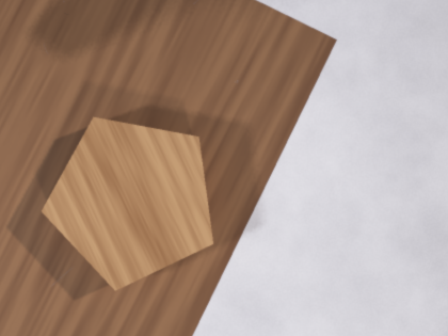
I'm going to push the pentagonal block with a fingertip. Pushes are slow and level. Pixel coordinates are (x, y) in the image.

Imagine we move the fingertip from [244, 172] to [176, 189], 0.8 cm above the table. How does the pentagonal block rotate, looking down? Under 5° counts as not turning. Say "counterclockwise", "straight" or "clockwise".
straight
